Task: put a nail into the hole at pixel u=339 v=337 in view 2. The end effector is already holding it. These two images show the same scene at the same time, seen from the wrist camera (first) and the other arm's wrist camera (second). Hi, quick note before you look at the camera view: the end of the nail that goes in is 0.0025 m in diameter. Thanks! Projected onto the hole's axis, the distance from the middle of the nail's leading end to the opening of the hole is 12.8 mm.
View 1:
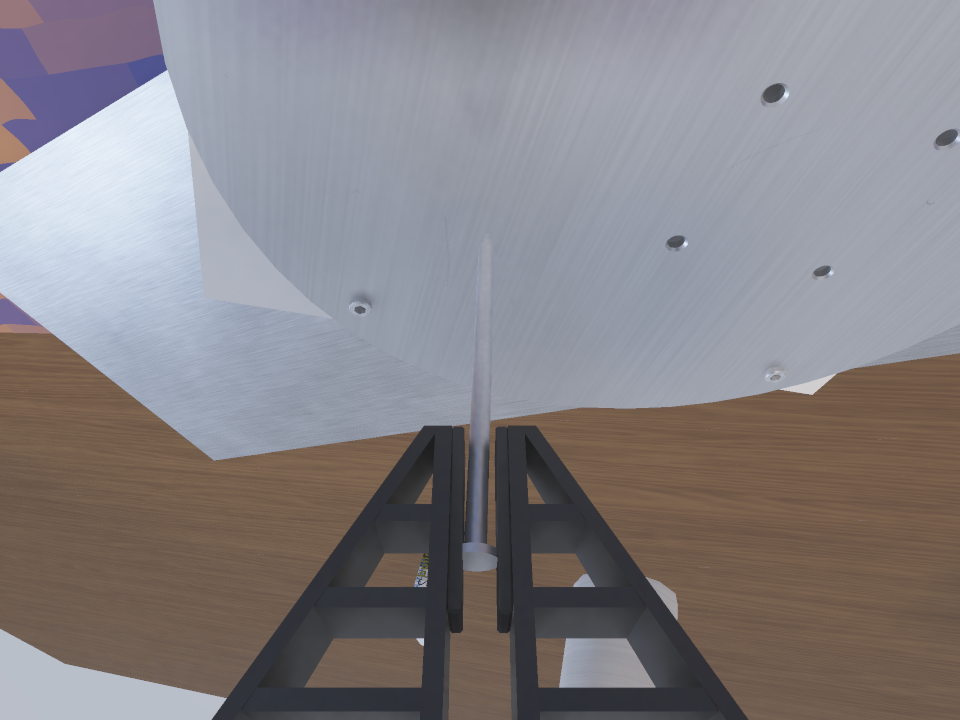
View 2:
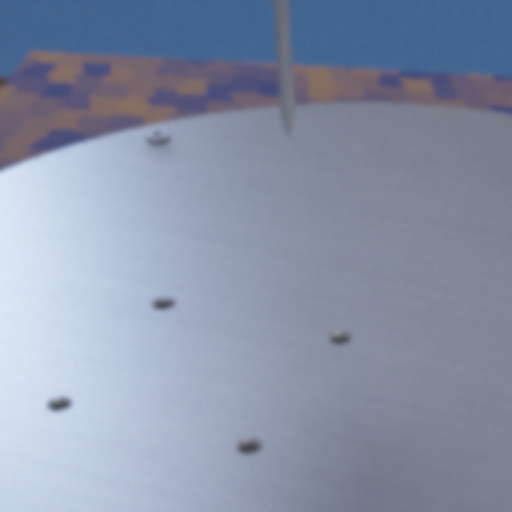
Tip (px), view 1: [487, 233]
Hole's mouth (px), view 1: [774, 95]
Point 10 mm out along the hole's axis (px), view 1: [793, 136]
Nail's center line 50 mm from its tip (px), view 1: [475, 544]
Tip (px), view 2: [288, 136]
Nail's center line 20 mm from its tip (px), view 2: [282, 12]
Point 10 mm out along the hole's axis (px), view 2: [335, 277]
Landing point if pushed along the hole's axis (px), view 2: [295, 207]
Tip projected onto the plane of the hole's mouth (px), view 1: [486, 179]
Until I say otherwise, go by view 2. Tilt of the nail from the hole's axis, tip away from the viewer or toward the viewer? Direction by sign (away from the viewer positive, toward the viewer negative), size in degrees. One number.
-1.5
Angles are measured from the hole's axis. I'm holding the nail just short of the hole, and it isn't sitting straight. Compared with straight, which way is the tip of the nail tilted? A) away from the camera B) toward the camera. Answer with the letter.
B
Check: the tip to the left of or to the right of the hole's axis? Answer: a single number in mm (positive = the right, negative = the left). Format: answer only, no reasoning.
-5.5
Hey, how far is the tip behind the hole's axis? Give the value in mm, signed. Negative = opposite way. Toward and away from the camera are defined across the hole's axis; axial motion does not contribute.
44.4
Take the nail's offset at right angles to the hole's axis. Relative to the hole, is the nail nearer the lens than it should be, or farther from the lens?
Farther
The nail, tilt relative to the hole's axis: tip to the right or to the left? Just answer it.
Left
